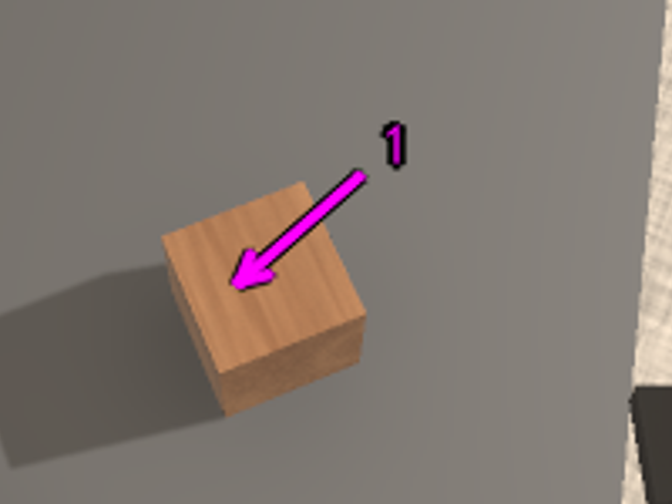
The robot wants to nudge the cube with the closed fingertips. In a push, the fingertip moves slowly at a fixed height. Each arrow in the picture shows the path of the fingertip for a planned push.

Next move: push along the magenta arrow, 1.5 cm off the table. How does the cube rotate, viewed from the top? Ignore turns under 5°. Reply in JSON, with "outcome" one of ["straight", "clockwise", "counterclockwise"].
{"outcome": "counterclockwise"}
